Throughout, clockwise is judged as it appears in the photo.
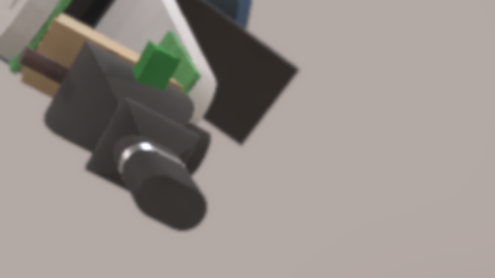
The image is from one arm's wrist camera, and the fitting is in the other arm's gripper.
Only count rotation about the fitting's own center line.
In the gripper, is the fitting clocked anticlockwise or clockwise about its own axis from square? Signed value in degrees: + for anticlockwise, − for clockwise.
+7.0
